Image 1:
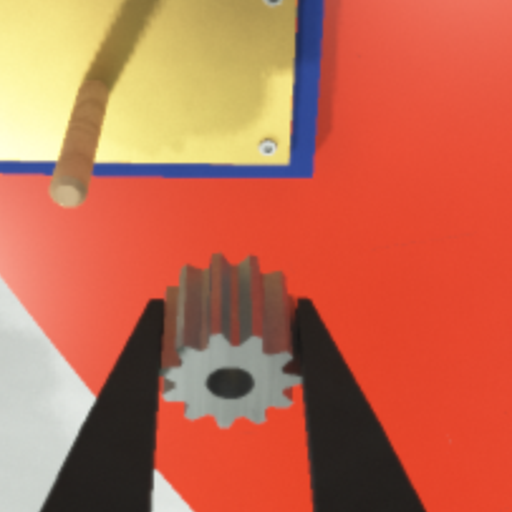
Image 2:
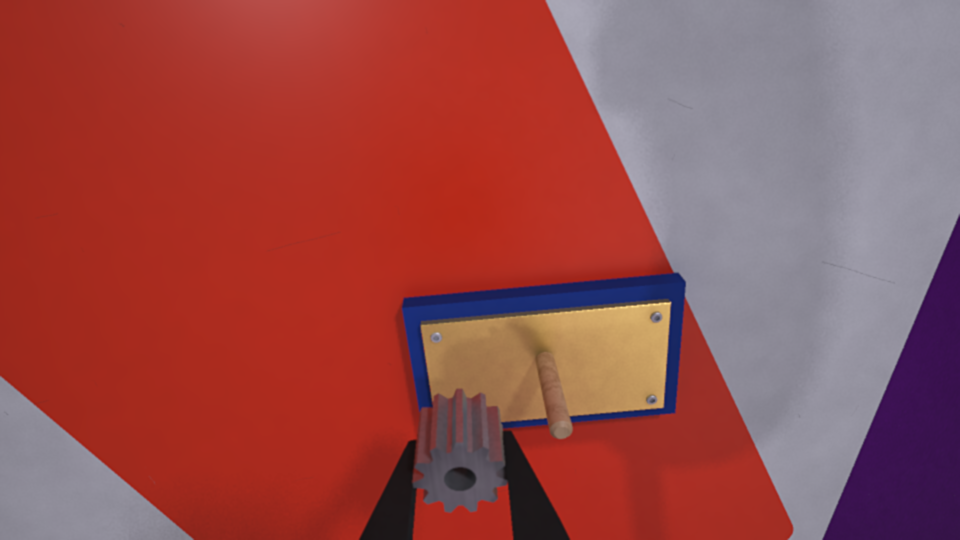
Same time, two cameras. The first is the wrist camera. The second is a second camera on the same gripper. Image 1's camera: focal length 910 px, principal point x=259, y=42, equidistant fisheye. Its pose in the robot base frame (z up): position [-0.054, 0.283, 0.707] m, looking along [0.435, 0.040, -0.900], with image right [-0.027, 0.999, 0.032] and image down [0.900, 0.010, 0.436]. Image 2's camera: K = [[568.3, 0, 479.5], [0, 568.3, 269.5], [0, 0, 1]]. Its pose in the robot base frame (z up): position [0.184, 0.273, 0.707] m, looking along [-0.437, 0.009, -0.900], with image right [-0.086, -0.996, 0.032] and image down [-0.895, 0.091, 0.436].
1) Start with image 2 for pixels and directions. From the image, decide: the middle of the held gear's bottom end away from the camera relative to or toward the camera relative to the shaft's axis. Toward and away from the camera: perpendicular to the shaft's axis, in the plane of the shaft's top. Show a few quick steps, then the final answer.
Image 2: leading end at x=460, y=422, shaft at x=561, y=432
Image 1: leading end at x=229, y=301, shaft at x=67, y=195
Let g be the gap along the axis, d the offset away from image 2's camera, and s the offset to the right in image 2
s ≈ -31.6 mm
In image 2 it looks -8.8 mm out along the axis: 0.68 g + 0.73 d + 0.09 s = -8.8
In image 1 it looks 12.8 mm out along the axis: 0.6 g - 0.76 d + 0.25 s = 12.8
Solving: g = 11.1 mm, d = -18.5 mm
Answer: toward
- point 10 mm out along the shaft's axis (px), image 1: x=59, y=226
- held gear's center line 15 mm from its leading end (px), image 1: x=229, y=354
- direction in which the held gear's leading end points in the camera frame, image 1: [-0.03, -0.44, 0.90]
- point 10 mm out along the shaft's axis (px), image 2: x=566, y=454
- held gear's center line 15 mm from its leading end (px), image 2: x=460, y=459
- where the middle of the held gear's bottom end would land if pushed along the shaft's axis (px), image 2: x=460, y=399
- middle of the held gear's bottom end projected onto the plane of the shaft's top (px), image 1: x=229, y=266

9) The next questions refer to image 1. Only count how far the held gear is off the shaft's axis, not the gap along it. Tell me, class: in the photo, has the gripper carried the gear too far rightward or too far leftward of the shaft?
It has carried it too far rightward.

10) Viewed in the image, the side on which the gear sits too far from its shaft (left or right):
Right
